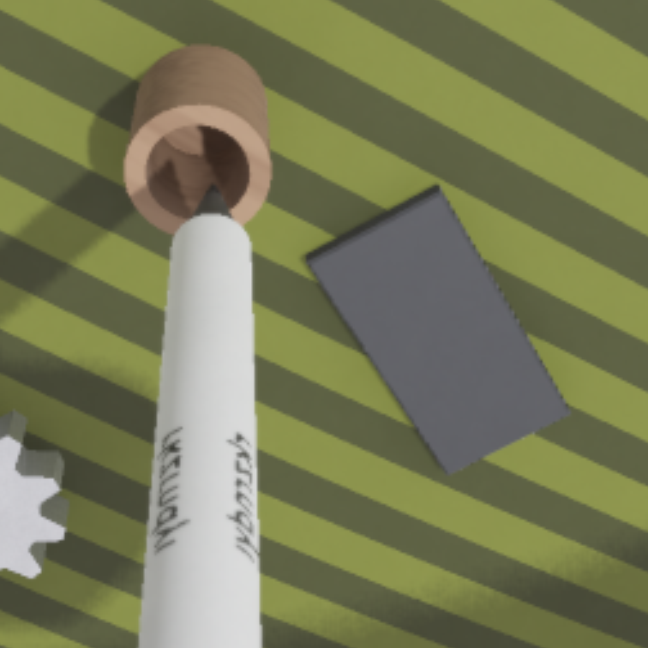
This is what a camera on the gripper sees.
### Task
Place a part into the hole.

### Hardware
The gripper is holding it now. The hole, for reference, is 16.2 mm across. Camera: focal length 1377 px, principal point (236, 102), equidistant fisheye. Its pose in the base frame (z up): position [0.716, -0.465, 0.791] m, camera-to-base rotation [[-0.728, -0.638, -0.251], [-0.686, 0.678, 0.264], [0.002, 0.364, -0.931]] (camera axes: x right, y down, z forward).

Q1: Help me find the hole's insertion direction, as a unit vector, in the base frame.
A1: [0.00, 0.00, -1.00]
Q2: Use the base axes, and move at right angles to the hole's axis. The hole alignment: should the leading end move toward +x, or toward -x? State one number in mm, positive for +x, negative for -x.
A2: +1.6
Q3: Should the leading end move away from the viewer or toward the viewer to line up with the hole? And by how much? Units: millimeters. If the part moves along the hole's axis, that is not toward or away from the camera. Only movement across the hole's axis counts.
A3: 0.4 mm away
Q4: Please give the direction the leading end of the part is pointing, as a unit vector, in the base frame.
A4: [0.00, 0.00, -1.00]
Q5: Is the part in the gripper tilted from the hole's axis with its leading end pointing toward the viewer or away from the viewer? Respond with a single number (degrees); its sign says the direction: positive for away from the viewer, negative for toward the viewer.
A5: -0.1
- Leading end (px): (213, 187)
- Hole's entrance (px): (197, 173)
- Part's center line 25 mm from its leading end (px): (210, 266)
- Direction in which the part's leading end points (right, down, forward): [0.00, -0.37, 0.93]
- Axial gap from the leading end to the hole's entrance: 5.7 mm
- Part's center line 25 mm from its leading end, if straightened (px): (210, 265)
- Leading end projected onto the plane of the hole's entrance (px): (213, 171)
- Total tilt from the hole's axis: 0.1°
